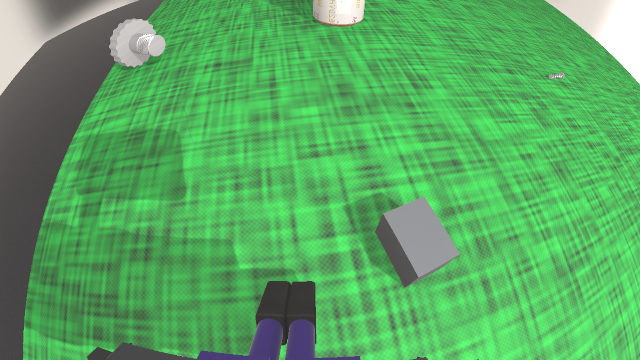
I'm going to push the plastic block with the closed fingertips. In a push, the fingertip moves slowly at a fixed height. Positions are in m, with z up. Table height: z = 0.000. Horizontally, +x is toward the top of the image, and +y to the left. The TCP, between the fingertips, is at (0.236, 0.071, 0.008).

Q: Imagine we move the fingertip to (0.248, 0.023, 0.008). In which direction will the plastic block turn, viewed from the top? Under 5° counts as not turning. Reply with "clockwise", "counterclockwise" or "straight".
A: counterclockwise

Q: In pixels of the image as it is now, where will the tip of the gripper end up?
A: (407, 265)

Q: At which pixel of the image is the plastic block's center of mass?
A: (415, 242)
